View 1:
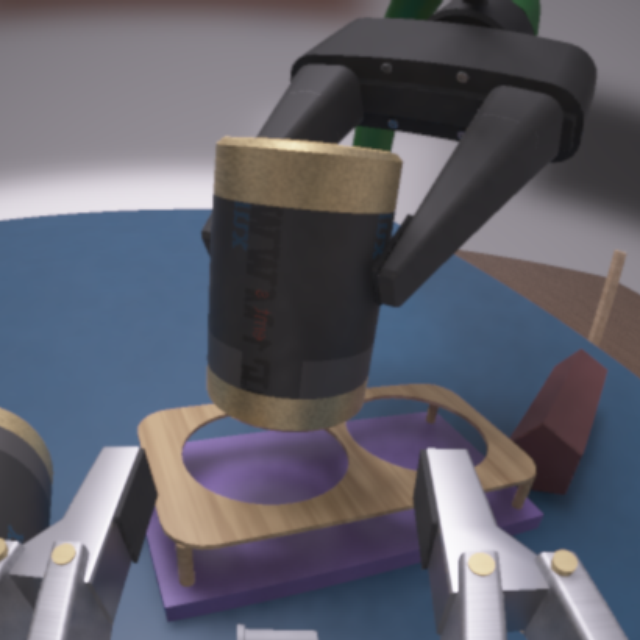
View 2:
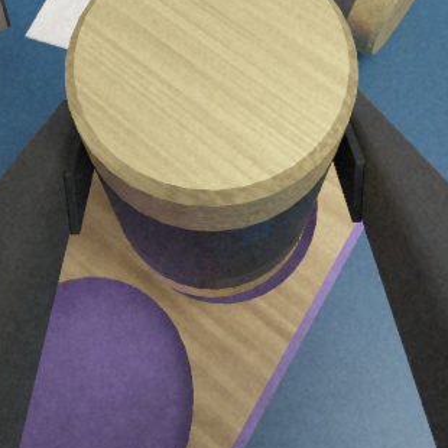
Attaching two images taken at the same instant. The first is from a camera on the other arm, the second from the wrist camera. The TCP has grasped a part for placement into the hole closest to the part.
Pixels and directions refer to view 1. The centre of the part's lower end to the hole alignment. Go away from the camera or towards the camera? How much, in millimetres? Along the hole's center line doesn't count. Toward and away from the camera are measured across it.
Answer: 3.0 mm towards

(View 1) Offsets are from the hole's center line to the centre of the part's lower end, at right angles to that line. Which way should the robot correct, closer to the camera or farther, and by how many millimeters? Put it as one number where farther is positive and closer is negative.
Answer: -3.0 mm

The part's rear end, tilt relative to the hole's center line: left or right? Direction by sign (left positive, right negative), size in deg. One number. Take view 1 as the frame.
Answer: 0

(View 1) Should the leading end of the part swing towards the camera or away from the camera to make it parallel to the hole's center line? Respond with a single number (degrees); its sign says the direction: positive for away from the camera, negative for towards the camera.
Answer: 0

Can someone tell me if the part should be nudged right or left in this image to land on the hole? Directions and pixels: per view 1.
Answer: It should be nudged left.
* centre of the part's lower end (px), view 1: (285, 393)
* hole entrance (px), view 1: (265, 451)
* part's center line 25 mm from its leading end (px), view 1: (291, 326)
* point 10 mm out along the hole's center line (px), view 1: (267, 427)
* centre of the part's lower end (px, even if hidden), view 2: (213, 192)
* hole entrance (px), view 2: (222, 196)
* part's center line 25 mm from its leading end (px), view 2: (213, 162)
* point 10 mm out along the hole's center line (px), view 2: (223, 186)
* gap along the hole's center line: 22.4 mm
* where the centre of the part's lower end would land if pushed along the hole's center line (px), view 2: (213, 214)
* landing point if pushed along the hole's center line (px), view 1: (280, 447)
